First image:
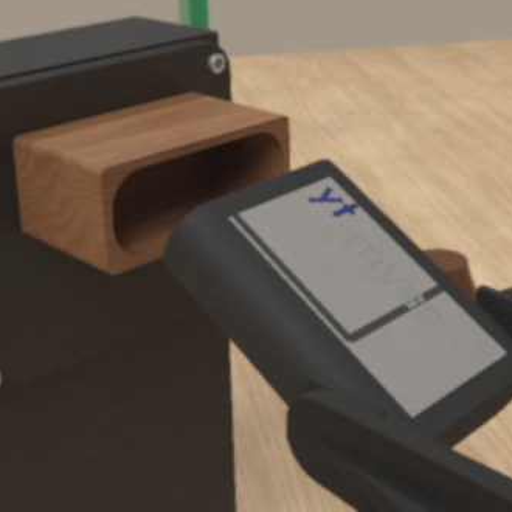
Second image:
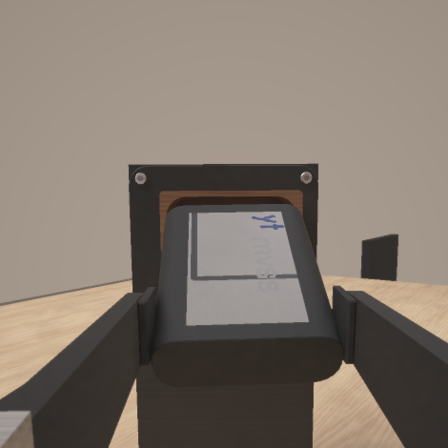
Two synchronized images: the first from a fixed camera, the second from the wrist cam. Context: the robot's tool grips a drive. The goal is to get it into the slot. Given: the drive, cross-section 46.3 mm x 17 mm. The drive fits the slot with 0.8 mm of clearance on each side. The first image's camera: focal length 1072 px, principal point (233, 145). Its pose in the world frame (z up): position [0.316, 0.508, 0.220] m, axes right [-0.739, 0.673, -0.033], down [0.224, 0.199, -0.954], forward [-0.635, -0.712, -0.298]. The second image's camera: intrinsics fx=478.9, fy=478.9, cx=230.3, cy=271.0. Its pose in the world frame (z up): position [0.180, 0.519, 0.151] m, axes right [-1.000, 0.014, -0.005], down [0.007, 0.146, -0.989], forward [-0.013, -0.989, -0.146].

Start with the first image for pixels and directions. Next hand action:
Tilt the drive's rear end 25.2° up in the image and 18.2° closer to the camera, pivoting on its leading end. Move the drive 1 mm closer to the camera. Then guide it straight in.
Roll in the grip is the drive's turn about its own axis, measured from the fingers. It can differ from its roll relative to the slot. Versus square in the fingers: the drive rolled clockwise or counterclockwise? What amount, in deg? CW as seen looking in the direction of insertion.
clockwise, 0.6°
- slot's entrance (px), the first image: (203, 191)
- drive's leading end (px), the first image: (251, 208)
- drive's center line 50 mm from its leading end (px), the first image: (422, 392)
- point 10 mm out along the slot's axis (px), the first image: (235, 202)
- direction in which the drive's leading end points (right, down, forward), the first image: [-0.62, -0.65, 0.44]
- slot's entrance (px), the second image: (231, 222)
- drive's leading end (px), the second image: (233, 226)
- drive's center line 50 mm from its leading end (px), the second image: (245, 334)
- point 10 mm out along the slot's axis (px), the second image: (231, 223)
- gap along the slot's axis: 14 mm
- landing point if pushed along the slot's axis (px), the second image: (233, 224)
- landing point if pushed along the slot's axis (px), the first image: (206, 193)
